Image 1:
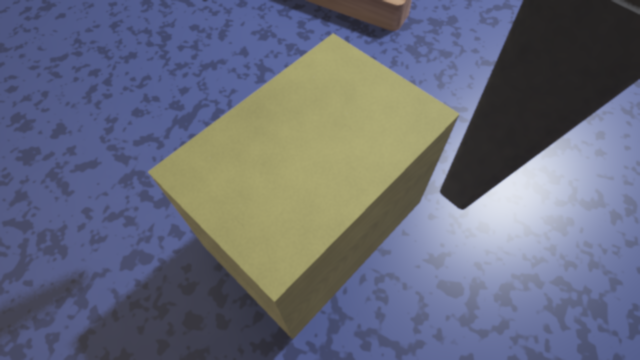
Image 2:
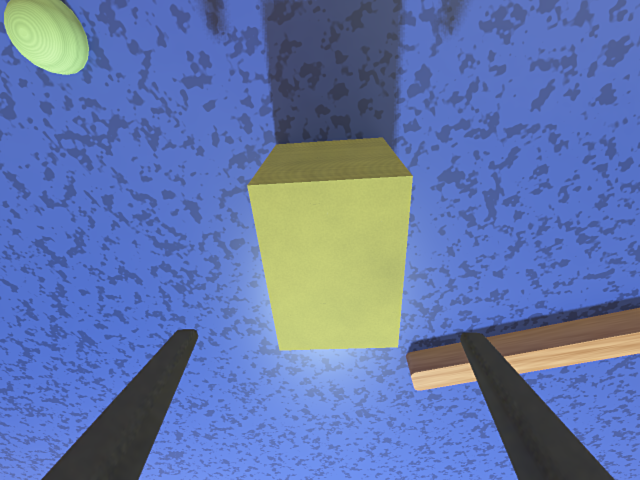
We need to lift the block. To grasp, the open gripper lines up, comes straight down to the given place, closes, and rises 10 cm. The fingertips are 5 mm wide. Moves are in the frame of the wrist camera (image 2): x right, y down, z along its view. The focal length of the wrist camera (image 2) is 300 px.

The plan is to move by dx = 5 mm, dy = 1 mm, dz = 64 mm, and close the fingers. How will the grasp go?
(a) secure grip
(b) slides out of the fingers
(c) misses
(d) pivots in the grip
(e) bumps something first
a
